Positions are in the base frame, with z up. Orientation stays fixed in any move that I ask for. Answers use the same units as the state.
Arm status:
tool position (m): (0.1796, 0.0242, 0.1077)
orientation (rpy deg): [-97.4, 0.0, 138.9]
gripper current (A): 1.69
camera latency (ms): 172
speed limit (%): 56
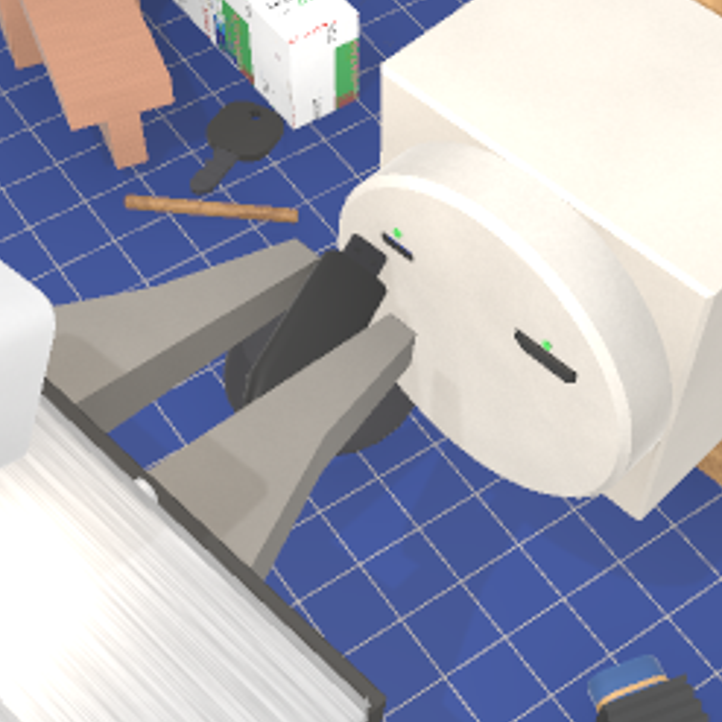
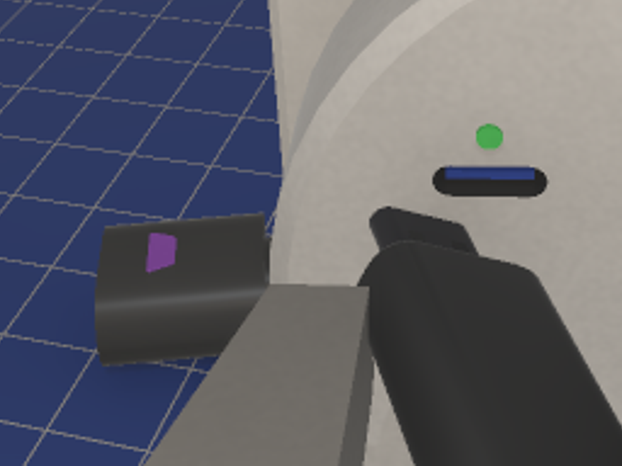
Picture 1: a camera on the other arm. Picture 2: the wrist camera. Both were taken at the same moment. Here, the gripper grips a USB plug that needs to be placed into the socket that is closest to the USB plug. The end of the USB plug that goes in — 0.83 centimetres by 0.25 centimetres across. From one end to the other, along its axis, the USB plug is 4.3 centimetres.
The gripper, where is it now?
(0.1796, 0.0242, 0.1077)
